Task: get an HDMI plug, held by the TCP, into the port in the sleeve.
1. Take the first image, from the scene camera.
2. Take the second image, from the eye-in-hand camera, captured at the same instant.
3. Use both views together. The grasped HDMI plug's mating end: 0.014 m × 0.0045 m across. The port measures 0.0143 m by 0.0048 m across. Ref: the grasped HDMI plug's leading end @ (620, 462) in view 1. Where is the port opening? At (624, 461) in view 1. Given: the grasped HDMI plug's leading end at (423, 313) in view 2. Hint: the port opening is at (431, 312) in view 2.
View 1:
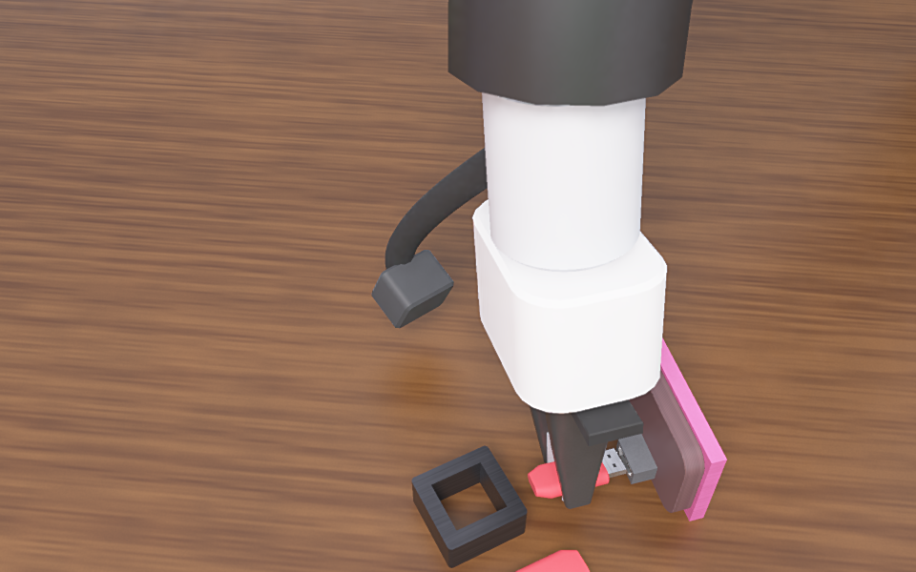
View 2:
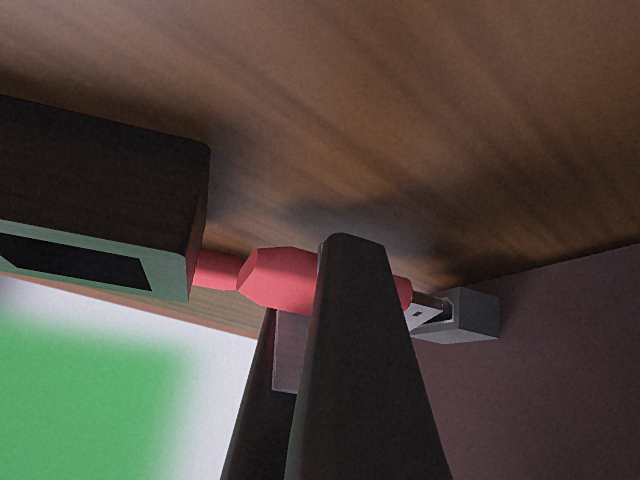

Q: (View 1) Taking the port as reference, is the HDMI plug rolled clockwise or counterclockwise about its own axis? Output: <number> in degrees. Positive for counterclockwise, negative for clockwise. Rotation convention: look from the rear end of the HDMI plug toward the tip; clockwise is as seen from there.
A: 15
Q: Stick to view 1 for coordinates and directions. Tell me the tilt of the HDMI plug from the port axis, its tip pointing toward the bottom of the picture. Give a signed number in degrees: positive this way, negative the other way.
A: 0
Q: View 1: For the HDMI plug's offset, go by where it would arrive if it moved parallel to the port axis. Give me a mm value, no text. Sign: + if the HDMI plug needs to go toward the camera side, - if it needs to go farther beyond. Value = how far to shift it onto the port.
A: -0.6
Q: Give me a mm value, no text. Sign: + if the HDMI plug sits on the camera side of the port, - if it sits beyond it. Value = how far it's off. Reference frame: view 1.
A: 0.6
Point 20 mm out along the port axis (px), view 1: (583, 472)
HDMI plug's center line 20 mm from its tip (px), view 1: (579, 472)
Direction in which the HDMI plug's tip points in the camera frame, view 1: [0.96, -0.21, 0.18]
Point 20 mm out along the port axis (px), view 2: (356, 293)
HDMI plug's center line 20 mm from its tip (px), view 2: (346, 294)
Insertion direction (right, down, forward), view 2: [0.89, 0.26, 0.38]
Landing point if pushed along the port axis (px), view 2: (431, 315)
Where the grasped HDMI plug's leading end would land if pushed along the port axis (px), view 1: (624, 460)
